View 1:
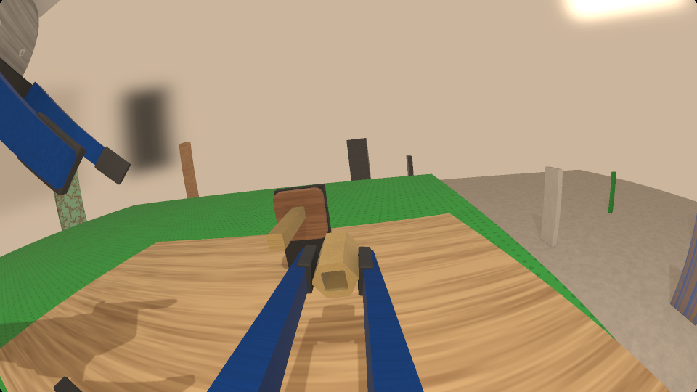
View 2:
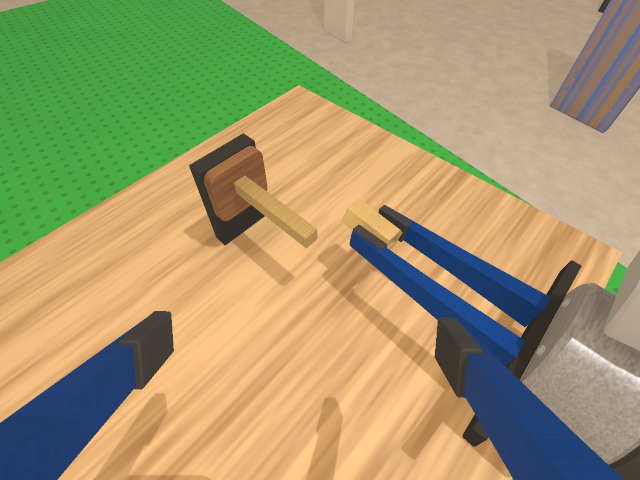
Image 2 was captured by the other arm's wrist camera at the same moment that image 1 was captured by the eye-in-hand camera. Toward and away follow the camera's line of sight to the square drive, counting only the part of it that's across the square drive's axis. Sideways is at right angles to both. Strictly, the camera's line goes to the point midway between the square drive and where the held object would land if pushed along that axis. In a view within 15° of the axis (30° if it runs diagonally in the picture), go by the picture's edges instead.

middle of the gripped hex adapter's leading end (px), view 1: (339, 246)
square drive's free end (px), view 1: (275, 242)
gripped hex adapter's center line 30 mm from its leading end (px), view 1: (335, 279)
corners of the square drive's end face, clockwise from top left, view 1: (265, 235), (282, 233), (285, 250), (269, 251)
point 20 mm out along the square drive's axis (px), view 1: (263, 258)
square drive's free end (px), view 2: (311, 239)
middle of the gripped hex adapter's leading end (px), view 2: (352, 211)
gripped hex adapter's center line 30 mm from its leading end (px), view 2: (390, 241)
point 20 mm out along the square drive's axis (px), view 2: (338, 259)
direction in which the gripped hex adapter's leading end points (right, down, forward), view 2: [-0.71, -0.61, 0.35]
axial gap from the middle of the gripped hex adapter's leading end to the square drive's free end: 1 mm
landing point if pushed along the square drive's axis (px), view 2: (350, 210)
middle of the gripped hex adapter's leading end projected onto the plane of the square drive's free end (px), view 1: (339, 245)
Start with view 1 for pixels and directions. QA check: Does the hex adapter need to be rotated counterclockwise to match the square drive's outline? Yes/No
No
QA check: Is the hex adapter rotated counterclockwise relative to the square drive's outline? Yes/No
Yes
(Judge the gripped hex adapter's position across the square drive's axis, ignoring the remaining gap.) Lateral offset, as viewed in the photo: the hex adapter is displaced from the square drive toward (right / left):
Right
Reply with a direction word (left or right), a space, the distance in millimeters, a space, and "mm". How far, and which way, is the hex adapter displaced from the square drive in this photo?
right 32 mm
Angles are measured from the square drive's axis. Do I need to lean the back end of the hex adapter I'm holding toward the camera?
Yes.
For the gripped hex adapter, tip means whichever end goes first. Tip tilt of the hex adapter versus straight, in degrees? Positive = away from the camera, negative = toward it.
-4.3°
